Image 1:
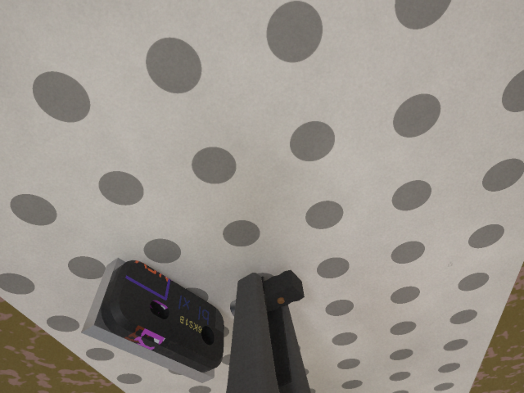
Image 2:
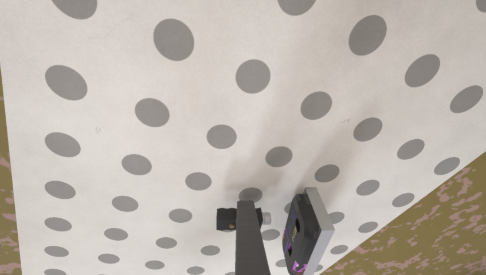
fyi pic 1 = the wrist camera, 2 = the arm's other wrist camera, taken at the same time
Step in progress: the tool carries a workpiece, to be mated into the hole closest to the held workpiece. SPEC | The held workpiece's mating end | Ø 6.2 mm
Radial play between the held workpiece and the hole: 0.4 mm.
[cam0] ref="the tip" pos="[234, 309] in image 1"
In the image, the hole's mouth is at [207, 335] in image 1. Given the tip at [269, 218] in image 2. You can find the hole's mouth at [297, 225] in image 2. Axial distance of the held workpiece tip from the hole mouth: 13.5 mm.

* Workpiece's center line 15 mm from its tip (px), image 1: [268, 295]
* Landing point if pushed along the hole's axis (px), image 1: [208, 323]
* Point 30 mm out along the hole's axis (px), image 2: [238, 228]
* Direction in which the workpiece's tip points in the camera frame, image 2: [0.99, 0.03, 0.16]

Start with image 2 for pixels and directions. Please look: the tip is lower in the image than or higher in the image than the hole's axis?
Higher

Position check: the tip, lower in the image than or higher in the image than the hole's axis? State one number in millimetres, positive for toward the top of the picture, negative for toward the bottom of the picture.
+4

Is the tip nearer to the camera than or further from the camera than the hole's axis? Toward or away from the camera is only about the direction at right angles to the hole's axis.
Further

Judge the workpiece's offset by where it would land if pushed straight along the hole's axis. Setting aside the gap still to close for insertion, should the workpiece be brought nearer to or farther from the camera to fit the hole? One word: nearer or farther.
nearer
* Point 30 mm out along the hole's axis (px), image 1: [271, 303]
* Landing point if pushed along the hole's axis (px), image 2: [295, 217]

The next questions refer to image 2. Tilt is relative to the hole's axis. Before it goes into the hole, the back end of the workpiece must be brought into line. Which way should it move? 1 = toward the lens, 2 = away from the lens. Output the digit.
2

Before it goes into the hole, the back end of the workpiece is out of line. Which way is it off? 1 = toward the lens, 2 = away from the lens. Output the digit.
1
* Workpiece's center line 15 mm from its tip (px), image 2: [241, 218]

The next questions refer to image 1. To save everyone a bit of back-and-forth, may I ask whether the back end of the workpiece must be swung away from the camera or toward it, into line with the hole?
Toward
